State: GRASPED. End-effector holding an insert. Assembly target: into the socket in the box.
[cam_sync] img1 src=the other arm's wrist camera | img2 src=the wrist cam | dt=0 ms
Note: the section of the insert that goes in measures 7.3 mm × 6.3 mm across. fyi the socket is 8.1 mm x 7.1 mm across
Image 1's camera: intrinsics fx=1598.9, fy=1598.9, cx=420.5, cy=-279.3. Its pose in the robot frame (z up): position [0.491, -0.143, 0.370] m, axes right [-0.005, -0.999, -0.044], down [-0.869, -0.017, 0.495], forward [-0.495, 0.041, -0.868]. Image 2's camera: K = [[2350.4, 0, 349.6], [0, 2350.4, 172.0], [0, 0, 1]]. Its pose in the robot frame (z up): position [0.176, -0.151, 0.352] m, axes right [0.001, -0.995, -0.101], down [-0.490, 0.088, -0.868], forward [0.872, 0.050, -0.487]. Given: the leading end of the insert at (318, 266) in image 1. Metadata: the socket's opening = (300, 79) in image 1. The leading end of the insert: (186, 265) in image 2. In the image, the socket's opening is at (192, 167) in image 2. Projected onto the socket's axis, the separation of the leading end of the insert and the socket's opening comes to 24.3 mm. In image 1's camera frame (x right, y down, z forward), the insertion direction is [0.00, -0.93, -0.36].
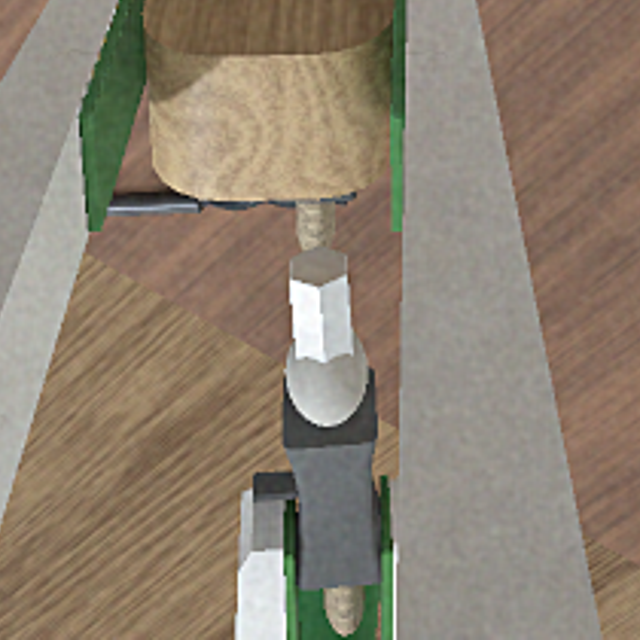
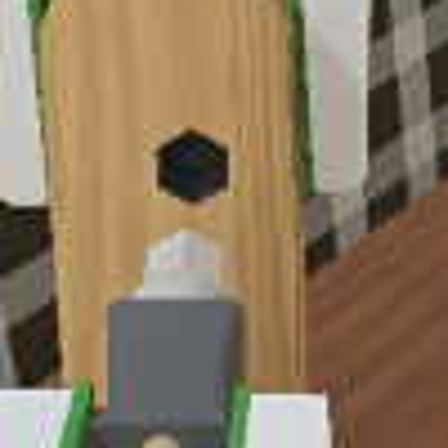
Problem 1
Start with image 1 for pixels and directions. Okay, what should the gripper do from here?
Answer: Swing the insert's tail end 2 degrees left, pivoting on its leading end. Roll it 2 degrees counterclockwise, as seen from its tail end. Move the insert 1.3 mm left. Then slide it straight in.
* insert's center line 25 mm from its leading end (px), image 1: (332, 439)
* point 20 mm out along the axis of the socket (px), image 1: (305, 234)
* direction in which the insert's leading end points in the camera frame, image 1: [-0.04, -0.93, -0.36]
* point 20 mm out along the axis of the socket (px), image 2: (175, 247)
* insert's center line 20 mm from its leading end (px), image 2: (176, 365)
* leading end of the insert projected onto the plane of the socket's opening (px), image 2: (206, 166)
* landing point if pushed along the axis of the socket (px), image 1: (313, 79)
